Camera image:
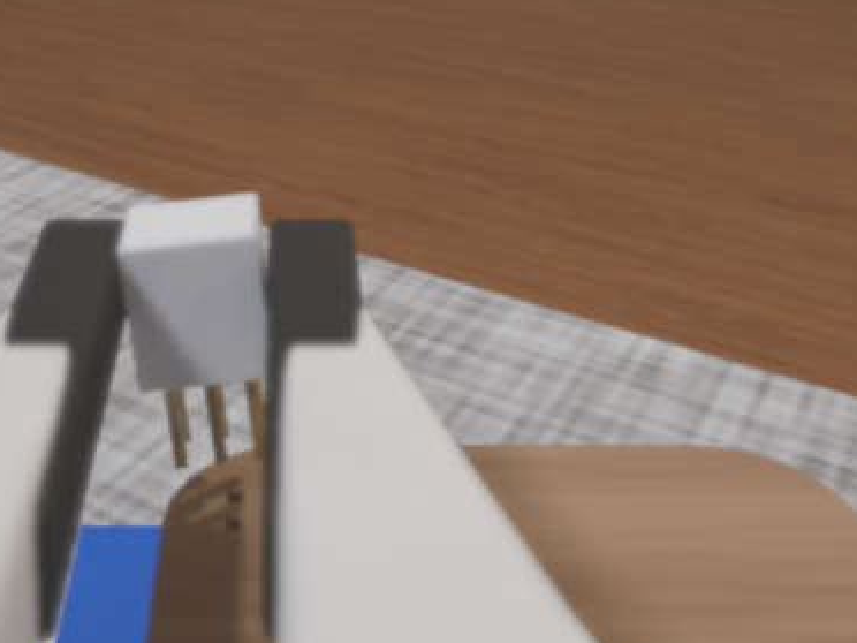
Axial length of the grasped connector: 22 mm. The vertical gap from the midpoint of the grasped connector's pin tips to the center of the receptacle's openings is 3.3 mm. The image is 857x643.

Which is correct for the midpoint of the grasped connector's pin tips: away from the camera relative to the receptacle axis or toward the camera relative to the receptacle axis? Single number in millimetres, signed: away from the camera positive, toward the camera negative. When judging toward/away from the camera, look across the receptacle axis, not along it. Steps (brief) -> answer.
Lower end at [222, 447], receptacle at [274, 509]
Gap along the axis ≈ 3.3 mm
Pushed straight in, it lands at [222, 480]
Its miss has a component of 29.4 px away from the camera
Scale that way ≈ 7.48 px/mm
Offset = 29.4 / 7.48 = 3.9 mm
Answer: 3.9

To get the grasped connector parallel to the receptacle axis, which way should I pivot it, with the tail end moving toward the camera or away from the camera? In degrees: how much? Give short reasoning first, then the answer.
Lower end at [222, 447]
20 mm back along its center line: [192, 240]
If it were straight, that would be at [220, 237]
The difference has a component of 0.7 px toward the camera
At about 5.37 px/mm, that's 0.7 / 5.37 = 0.1 mm
Its tail end leans asin(0.1 / 20) = 0° that way
Answer: 0°

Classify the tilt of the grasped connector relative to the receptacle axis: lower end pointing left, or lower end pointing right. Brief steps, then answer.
Lower end at [222, 447]
20 mm back along its center line: [192, 240]
If it were straight, that would be at [220, 237]
The difference has a component of 28.4 px left
At about 11.65 px/mm, that's 28.4 / 11.65 = 2.4 mm
Its tail end leans asin(2.4 / 20) = 7° that way, so its lower end points right
Answer: right

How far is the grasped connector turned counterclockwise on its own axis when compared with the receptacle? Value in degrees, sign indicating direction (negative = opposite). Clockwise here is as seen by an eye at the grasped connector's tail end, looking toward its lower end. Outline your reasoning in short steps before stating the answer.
Across its lower end, its midline runs from [177, 452] to [267, 442]
Matched to the receptacle, that would run from [177, 452] to [267, 442]
So it's rolled about 0°
Answer: 0
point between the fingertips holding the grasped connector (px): [198, 264]
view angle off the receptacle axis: 53°
